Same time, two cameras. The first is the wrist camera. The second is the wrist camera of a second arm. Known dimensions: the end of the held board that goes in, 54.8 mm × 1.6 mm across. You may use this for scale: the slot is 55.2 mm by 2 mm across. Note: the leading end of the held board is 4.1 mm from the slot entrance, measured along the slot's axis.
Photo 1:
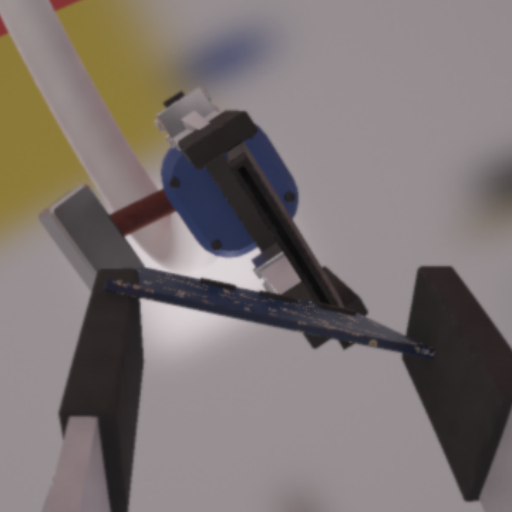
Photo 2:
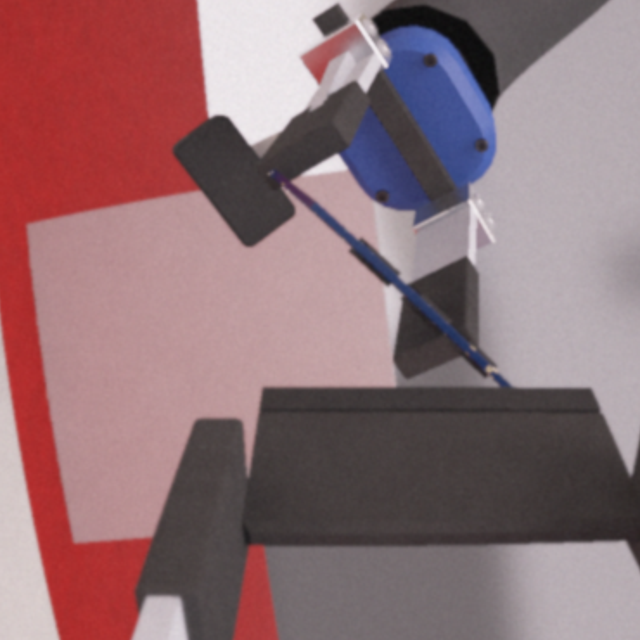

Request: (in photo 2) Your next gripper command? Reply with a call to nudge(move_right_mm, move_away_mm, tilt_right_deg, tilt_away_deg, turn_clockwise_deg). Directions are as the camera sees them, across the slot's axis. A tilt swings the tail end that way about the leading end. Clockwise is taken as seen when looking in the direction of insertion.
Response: nudge(-2.5, 14.2, 15, -8, 45)
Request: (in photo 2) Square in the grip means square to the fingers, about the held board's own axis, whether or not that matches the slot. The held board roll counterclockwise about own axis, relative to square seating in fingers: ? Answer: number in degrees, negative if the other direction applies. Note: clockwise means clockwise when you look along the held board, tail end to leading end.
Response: -13
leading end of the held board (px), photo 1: (249, 292)
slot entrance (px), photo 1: (298, 259)
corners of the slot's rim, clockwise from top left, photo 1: (237, 170), (244, 166), (352, 339), (345, 343)
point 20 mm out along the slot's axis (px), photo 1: (308, 287)
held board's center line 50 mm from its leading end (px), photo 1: (270, 316)
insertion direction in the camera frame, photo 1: [0.03, -0.33, 0.94]
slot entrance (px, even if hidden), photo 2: (429, 396)
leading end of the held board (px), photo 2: (429, 312)
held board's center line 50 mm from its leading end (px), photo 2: (357, 249)
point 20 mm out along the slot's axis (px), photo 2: (420, 339)
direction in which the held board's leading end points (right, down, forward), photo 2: [0.23, 0.43, -0.87]
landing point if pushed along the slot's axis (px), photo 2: (432, 324)
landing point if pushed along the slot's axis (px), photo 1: (248, 286)
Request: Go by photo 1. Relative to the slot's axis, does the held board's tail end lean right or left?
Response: right
